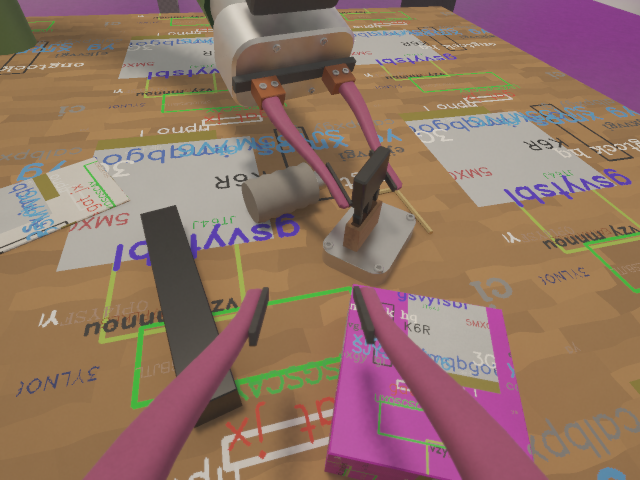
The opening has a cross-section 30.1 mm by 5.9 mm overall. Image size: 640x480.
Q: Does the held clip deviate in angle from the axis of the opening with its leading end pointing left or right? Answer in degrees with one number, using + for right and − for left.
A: +1
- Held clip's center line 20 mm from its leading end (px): [368, 188]
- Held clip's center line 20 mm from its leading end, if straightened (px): [370, 185]
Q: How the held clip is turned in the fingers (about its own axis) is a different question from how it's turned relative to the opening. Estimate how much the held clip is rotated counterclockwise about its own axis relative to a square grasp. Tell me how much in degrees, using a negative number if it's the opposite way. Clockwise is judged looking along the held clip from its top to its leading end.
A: +29
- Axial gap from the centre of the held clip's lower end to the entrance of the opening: 0.003 m
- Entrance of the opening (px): [364, 212]
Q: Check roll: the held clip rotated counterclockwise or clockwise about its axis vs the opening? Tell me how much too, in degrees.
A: 1 degree clockwise
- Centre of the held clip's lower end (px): [365, 209]
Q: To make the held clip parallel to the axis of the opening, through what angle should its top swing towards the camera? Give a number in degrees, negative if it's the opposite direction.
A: -9
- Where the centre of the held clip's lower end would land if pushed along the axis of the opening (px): [364, 212]
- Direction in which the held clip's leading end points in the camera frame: [0.01, 0.58, 0.81]
